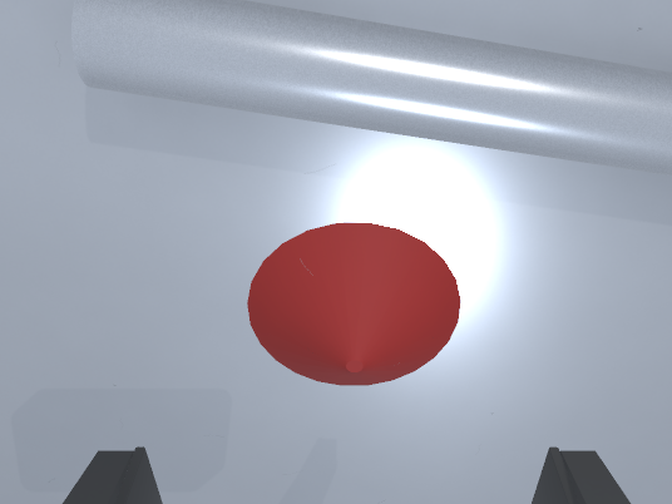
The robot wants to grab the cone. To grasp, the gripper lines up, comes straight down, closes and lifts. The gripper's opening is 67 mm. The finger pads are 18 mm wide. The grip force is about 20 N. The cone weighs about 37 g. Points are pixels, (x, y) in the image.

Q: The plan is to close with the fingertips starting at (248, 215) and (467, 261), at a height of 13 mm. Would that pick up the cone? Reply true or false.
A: false
